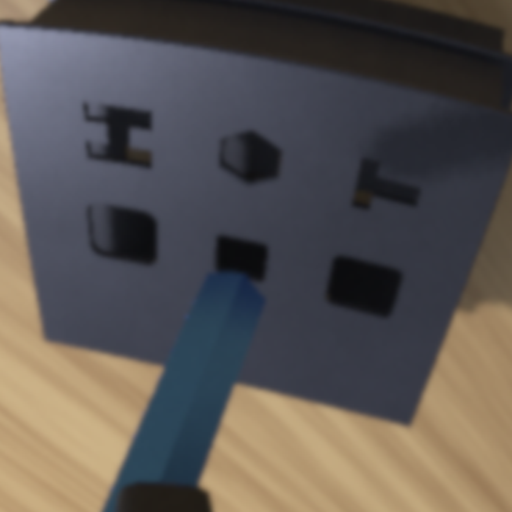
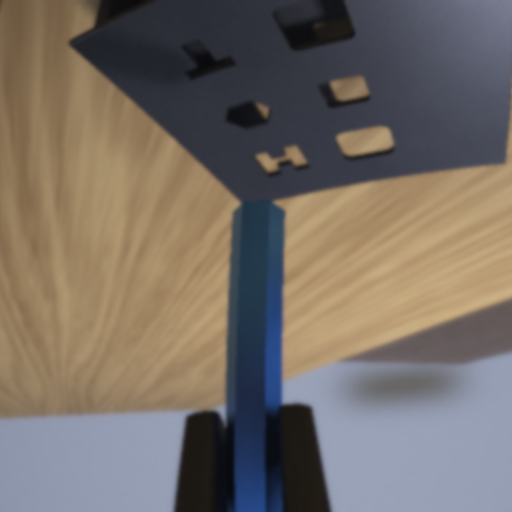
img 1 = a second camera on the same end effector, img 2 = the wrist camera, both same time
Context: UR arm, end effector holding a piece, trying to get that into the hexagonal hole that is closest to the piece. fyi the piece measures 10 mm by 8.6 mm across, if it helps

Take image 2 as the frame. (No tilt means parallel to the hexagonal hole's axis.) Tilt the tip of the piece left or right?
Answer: Left
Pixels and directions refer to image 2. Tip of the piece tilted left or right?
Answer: Right
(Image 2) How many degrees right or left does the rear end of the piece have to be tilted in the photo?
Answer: 5° right.
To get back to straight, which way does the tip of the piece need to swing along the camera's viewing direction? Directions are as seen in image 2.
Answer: Away from the camera
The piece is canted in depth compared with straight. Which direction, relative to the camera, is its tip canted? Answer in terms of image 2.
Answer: Toward the camera
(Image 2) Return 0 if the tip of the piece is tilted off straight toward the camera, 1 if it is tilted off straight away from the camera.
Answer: 0
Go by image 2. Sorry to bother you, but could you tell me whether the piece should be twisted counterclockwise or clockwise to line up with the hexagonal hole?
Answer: Counterclockwise
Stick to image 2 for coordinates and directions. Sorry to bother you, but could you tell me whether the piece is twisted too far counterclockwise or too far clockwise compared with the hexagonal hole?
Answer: Clockwise
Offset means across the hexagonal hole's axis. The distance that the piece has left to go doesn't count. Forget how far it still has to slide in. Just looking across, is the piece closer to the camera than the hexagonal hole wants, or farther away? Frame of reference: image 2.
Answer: closer
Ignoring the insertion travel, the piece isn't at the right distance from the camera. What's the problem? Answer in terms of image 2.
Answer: It's too close to the camera.
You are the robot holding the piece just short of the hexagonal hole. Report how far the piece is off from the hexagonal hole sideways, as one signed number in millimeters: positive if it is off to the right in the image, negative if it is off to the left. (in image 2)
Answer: +1.7 mm
